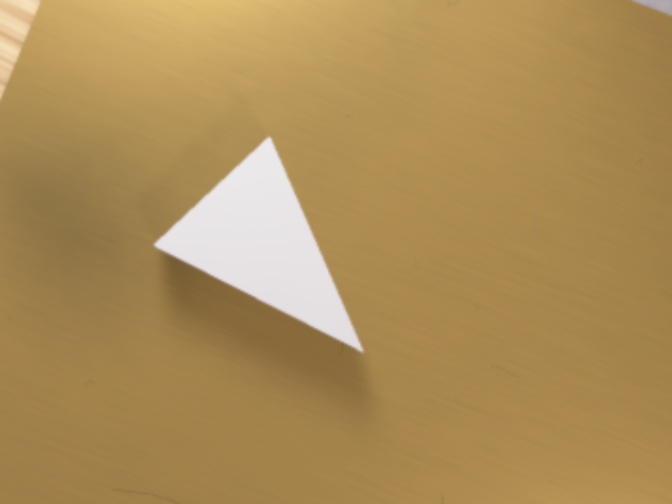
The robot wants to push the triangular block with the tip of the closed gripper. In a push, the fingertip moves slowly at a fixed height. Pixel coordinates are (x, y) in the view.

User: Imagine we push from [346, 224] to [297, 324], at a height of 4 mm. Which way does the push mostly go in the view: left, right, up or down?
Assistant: down

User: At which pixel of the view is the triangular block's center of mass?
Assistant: [263, 244]

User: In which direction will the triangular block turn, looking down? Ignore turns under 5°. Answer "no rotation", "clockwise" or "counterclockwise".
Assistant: clockwise
